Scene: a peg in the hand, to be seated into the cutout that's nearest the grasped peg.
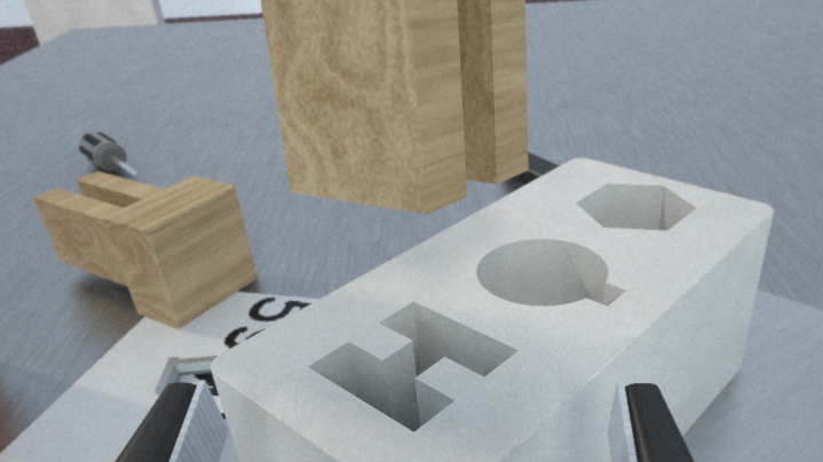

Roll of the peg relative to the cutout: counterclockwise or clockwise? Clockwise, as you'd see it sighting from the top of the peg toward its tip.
Counterclockwise

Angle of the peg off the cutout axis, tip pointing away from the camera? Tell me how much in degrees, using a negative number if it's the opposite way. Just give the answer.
-9

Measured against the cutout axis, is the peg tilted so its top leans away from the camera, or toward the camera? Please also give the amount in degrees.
Away, 9°
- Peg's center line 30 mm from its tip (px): (400, 41)
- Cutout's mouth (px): (413, 358)
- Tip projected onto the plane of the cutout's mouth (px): (428, 347)
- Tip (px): (412, 181)

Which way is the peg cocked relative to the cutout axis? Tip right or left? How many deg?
Left, 1°

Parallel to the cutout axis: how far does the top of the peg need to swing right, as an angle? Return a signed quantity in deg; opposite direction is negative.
-1
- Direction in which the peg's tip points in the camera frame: [0.05, 0.91, 0.41]
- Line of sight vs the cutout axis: 53°

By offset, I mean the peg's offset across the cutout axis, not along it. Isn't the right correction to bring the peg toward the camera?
Yes

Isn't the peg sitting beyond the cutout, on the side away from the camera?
Yes
